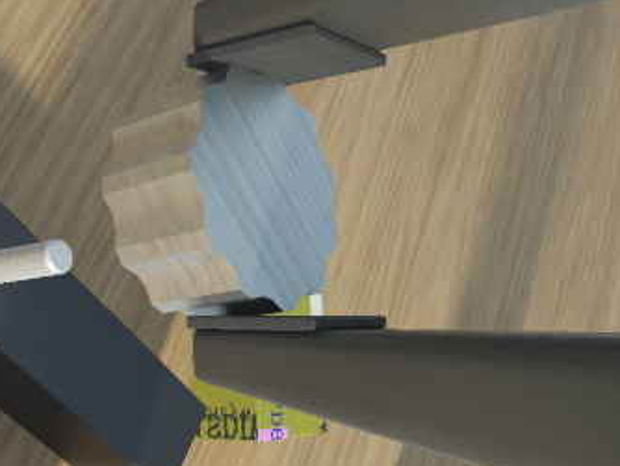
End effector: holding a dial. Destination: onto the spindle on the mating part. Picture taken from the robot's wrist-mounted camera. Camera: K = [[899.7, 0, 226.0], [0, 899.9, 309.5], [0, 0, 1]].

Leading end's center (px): (186, 208)
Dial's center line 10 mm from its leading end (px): (242, 194)
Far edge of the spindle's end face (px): (71, 254)
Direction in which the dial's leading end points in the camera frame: [-0.78, 0.12, 0.61]
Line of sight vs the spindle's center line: 39°

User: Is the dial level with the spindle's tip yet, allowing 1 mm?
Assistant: No
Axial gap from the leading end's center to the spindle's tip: 0.0295 m
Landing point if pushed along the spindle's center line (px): (56, 234)
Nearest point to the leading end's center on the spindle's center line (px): (191, 233)

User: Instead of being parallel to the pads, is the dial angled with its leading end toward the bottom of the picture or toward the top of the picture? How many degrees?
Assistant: 7° down

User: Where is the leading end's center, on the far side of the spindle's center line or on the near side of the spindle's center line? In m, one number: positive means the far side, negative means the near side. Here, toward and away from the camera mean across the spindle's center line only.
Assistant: 0.0000

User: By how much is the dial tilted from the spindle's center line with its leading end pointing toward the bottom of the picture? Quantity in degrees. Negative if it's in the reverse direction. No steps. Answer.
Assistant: 2

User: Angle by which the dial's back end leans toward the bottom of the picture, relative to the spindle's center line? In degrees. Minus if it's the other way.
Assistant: -2

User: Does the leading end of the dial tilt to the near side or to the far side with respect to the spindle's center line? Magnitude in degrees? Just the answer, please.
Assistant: 4° to the near side

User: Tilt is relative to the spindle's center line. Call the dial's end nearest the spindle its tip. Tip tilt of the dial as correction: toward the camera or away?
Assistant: As correction, the tip should be tilted 4° away from the camera.
